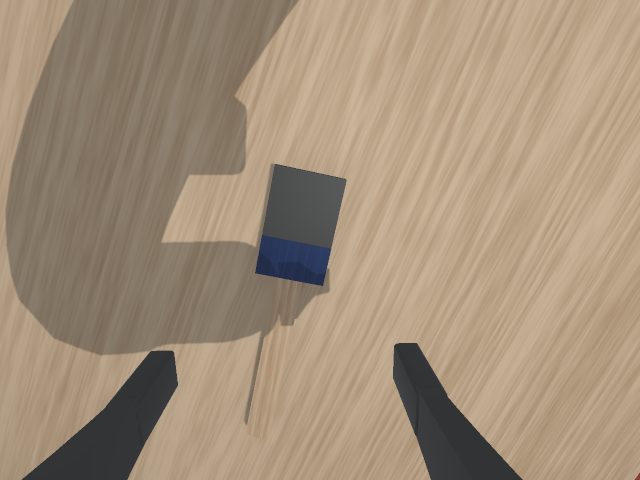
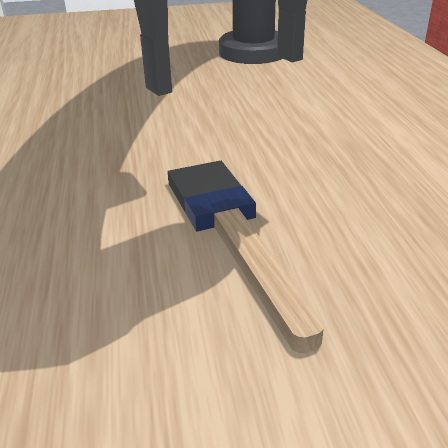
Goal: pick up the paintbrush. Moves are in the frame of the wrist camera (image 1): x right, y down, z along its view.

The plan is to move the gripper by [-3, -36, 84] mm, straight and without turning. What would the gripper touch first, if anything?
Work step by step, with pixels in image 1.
Path of the gripper's tip: [285, 364] to [293, 259]
Height above the table: 109 mm to 19 mm
Nothing is in the way.
Answer: Nothing

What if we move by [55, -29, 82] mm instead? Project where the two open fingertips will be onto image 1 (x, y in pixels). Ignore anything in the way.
[318, 273] and [452, 270]

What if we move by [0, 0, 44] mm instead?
[211, 336] and [375, 332]

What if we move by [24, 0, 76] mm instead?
[268, 321] and [405, 317]

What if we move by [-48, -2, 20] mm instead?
[86, 347] and [276, 342]
